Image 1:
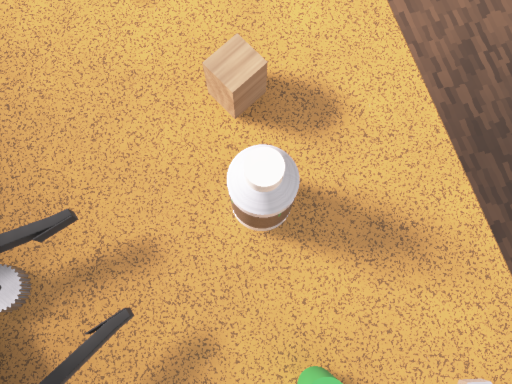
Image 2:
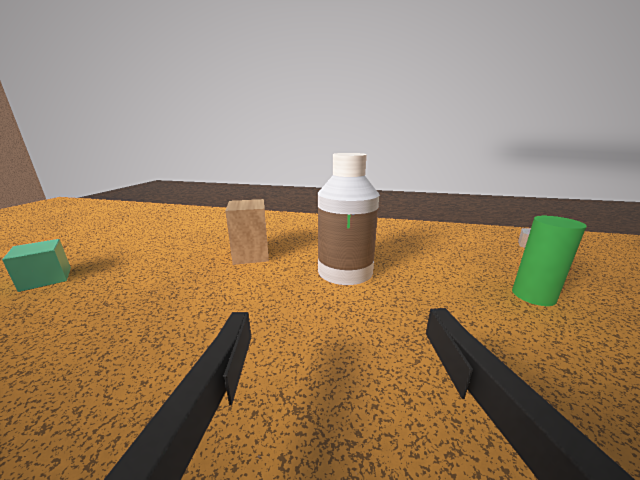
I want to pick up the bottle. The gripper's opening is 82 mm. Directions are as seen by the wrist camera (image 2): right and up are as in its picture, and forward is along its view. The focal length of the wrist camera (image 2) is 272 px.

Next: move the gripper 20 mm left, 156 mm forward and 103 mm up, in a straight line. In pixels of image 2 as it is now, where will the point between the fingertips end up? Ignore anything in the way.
[309, 177]

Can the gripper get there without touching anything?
No.

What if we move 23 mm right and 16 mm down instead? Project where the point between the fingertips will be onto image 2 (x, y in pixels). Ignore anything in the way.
[388, 358]

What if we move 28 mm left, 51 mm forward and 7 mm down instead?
[291, 310]
